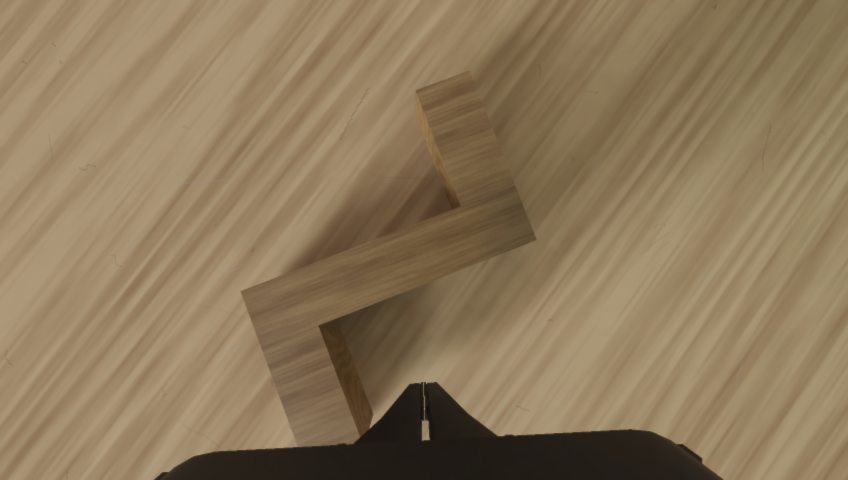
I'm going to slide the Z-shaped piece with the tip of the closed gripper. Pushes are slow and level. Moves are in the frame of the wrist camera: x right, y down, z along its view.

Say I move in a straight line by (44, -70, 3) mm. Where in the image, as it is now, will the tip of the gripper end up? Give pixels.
(534, 206)

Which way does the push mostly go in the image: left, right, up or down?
up

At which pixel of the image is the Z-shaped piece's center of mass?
(392, 264)

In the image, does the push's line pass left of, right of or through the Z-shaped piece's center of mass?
Right of it

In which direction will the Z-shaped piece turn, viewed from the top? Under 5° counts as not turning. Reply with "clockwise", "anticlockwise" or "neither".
anticlockwise
